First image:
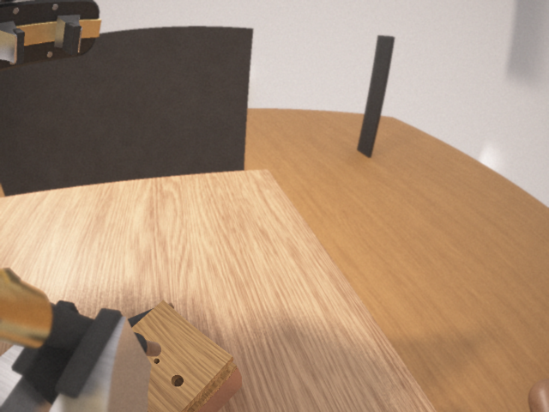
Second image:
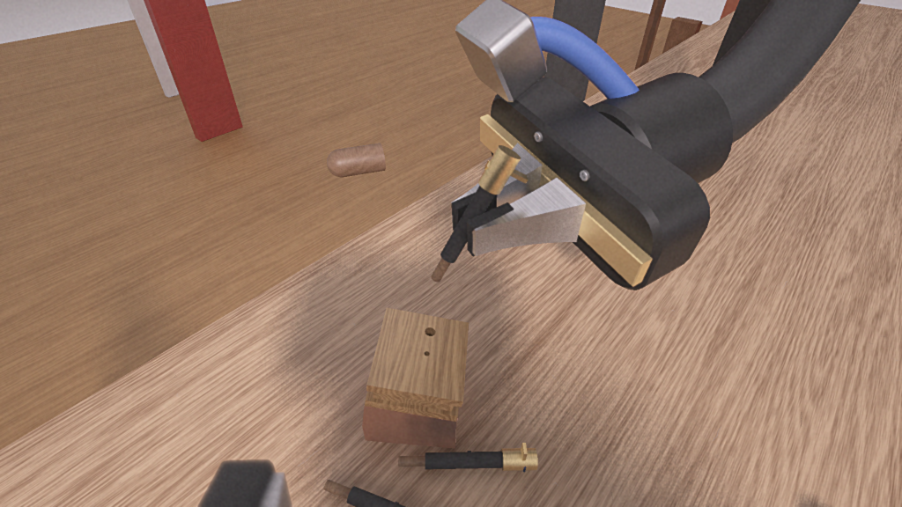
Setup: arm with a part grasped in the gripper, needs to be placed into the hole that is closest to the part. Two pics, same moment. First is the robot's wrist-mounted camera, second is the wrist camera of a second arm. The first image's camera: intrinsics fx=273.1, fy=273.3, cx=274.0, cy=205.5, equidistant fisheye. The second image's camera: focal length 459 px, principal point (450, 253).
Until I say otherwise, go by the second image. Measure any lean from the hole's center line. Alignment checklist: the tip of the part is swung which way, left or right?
left
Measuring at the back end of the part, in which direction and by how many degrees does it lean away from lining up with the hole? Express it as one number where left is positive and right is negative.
-14.9°
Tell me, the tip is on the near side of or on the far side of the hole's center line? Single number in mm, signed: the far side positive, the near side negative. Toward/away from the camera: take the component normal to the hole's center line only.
+2.0
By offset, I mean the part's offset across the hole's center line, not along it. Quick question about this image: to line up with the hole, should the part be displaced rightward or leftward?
It should be displaced rightward.
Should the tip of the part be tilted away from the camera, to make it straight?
Yes
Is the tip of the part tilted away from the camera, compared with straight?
No
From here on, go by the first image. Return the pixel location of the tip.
(154, 349)
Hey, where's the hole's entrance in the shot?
(177, 380)
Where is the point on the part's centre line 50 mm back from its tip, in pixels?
(51, 324)
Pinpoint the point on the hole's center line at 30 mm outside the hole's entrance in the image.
(153, 360)
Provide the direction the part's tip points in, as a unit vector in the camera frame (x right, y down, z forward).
[0.02, 0.53, 0.85]
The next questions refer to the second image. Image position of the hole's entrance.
(430, 331)
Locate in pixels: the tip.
(435, 278)
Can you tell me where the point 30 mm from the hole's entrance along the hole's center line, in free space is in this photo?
(438, 295)
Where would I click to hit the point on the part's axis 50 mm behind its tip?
(483, 197)
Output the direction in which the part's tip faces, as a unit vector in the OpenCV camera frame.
[-0.44, 0.76, 0.48]
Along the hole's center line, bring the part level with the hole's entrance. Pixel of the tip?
(424, 327)
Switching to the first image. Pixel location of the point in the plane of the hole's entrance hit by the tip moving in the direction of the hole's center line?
(185, 378)
